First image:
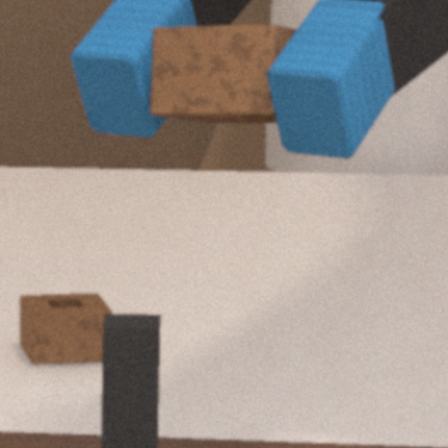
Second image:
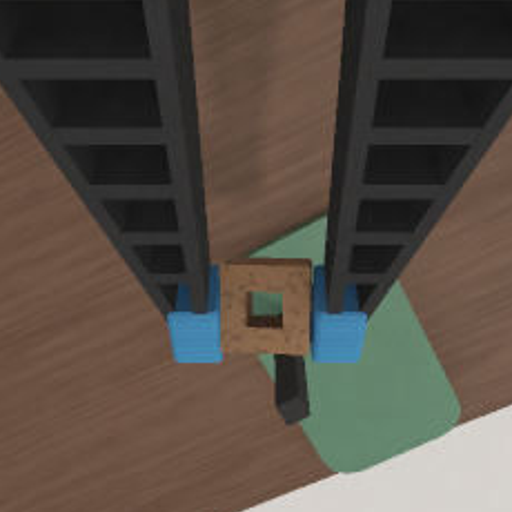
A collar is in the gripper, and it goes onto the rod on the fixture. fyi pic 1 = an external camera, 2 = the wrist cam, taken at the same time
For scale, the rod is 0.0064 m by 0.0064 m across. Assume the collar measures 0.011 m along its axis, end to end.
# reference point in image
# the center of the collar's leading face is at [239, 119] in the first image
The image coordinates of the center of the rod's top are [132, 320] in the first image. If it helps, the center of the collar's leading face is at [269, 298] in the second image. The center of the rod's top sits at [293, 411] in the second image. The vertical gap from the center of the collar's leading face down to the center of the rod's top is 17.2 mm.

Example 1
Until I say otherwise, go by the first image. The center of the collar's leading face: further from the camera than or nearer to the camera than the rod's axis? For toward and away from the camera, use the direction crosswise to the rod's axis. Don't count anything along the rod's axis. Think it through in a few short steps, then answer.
The first image: leading end at [239, 119], rod at [132, 320]
The second image: leading end at [269, 298], rod at [293, 411]
Let g be the gap along the axis, d the offset away from the first image's camera, and s the offset to the right in the first image
s ≈ 12.0 mm
In the first image it looks 25.2 mm out along the axis: 0.97 g + 0.24 d - 0.01 s = 25.2
In the second image it looks -22.6 mm out along the axis: 0.53 g - 0.78 d - 0.34 s = -22.6
Solving: g = 17.3 mm, d = 35.5 mm
=> further

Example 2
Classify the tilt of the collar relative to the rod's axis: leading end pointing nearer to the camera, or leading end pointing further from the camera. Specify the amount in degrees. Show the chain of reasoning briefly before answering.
If it were straight, the collar would be seen about 81° from end-on
It's seen about 93° from end-on
Its back end leans 93 - 81 = 12° further from the camera, so its leading end points nearer to the camera
=> 12° nearer

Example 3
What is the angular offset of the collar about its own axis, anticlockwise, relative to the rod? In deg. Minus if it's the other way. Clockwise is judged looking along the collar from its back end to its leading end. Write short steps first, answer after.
Across its leading end, its midline runs from [179, 119] to [300, 118]
Matched to the rod, that would run from [172, 117] to [306, 120]
So it's rolled about 29° clockwise
=> -29

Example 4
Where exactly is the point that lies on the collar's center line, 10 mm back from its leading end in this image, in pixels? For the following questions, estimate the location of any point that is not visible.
[242, 37]

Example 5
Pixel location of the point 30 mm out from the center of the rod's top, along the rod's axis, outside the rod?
[137, 49]

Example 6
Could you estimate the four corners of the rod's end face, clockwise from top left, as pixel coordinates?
[104, 313], [160, 314], [160, 328], [102, 327]

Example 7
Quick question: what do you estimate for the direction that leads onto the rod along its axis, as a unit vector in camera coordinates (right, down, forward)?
[-0.01, 0.96, 0.27]

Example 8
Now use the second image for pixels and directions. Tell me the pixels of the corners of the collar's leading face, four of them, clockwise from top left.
[228, 256], [312, 258], [310, 340], [228, 337]

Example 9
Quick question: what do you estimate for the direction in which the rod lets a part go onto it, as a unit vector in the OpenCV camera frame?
[0.00, -0.40, 0.92]

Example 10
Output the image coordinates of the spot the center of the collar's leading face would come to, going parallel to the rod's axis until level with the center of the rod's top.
[269, 269]

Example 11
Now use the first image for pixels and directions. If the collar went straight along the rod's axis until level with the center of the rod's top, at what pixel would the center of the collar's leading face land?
[235, 254]

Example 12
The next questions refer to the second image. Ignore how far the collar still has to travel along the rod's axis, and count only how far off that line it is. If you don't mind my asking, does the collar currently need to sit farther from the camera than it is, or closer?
farther

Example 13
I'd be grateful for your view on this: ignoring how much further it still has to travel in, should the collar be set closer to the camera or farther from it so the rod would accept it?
farther
